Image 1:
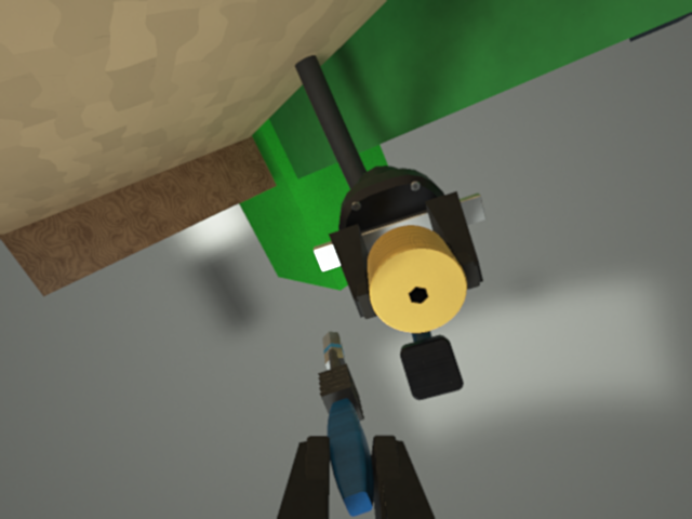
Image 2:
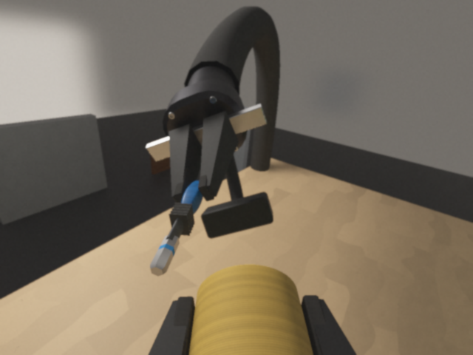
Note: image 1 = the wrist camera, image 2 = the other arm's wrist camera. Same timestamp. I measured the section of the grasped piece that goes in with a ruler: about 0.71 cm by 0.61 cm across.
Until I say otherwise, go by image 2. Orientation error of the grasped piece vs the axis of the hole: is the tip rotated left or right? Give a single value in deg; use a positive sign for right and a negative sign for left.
-9

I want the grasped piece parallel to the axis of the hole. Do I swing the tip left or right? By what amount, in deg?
right, 9°
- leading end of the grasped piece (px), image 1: (331, 337)
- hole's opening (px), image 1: (418, 295)
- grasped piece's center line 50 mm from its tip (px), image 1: (349, 449)
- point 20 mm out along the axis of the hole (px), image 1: (428, 324)
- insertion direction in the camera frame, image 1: [0.02, -0.38, 0.92]
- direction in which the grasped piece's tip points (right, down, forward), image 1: [-0.12, -0.33, 0.94]
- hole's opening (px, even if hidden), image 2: (246, 294)
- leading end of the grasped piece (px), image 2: (156, 271)
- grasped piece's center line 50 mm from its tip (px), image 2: (193, 197)
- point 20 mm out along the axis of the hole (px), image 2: (244, 251)
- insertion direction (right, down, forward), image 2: [0.01, 0.52, -0.86]
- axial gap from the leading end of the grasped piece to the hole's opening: 9.5 mm
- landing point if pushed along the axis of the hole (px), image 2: (149, 294)
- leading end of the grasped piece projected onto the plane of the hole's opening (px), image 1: (332, 322)
